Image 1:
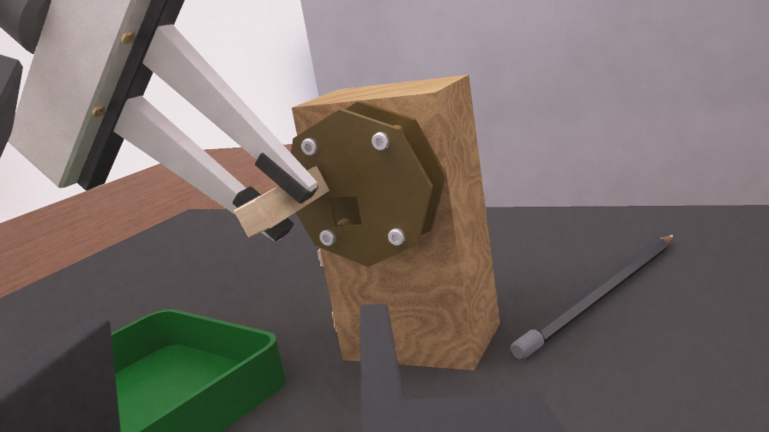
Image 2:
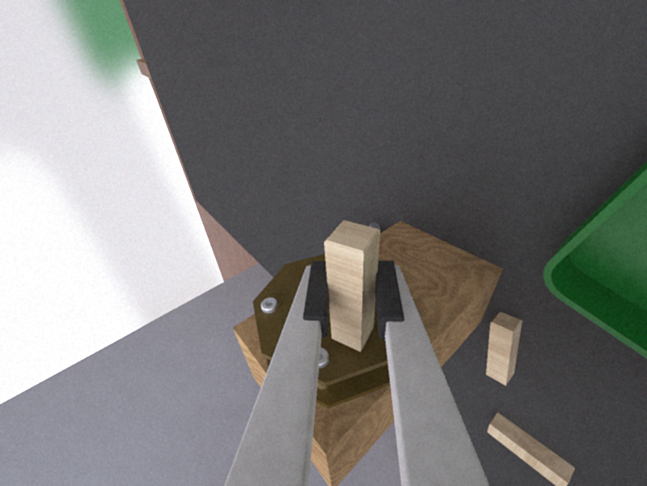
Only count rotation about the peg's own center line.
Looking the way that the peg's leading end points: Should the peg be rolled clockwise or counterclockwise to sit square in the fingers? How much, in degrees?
26 degrees counterclockwise
